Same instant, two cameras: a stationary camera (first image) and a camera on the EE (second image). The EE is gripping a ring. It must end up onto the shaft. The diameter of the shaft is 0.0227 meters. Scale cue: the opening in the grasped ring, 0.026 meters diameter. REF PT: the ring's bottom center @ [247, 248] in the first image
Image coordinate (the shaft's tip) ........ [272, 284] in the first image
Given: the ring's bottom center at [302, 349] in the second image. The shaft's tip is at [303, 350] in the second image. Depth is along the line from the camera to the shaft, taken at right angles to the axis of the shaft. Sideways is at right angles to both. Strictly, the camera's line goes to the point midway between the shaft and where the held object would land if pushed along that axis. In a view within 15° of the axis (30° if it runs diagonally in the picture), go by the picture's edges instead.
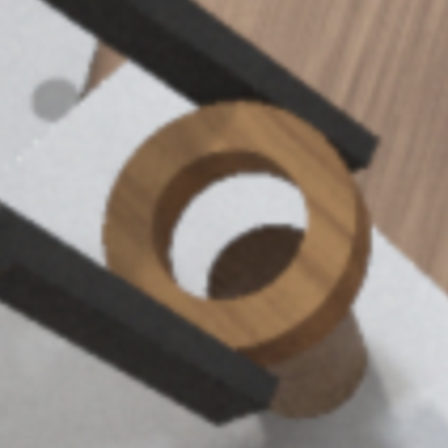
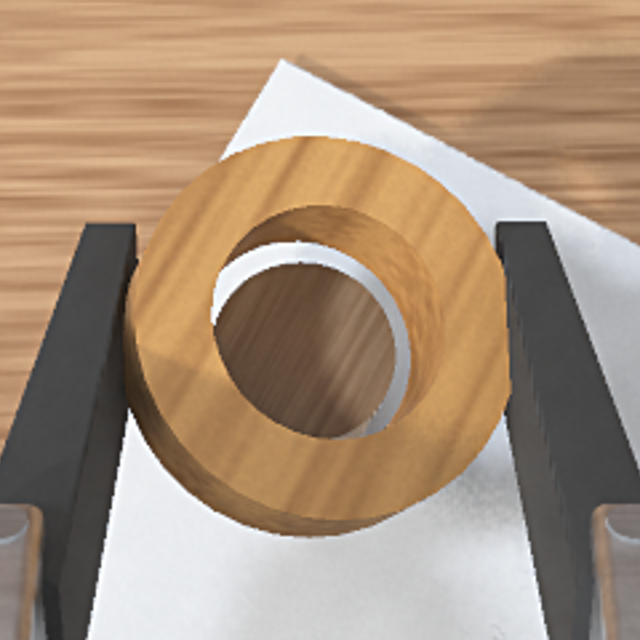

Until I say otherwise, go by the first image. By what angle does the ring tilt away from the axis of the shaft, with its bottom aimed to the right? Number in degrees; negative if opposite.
6

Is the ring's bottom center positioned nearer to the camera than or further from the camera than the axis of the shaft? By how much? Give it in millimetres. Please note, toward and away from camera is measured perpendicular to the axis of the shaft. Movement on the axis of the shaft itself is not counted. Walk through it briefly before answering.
The first image: bottom at [247, 248], shaft at [272, 284]
The second image: bottom at [302, 349], shaft at [303, 350]
Let g be the gap along the axis, d the offset away from the first image's camera, and s the offset to the right in the first image
s ≈ -1.5 mm
In the first image it looks 7.1 mm out along the axis: 0.44 g + 0.9 d = 7.1
In the second image it looks 0.0 mm out along the axis: 0.29 g - 0.82 d + 0.49 s = 0.0
Solving: g = 10.4 mm, d = 2.8 mm
Final answer: 2.8 mm further

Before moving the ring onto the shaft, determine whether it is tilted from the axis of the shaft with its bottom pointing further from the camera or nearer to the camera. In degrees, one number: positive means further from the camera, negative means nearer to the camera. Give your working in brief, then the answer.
If it were straight, the ring would be seen about 27° from end-on
It's seen about 22° from end-on
Its tail end leans 27 - 22 = 5° nearer to the camera, so its bottom points further from the camera
Final answer: 5
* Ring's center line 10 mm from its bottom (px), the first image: [233, 230]
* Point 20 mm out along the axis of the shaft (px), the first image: [251, 234]
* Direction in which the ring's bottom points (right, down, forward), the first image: [0.09, 0.27, 0.96]
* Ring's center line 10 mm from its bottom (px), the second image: [323, 326]
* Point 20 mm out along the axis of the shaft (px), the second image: [321, 300]
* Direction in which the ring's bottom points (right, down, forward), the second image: [-0.23, 0.37, 0.90]
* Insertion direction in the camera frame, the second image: [-0.09, 0.40, 0.91]
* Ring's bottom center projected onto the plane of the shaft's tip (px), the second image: [293, 373]
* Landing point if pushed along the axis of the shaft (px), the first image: [258, 273]

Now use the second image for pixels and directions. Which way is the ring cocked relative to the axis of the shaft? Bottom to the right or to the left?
Left

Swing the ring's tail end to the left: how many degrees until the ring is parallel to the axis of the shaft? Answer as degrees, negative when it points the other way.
8
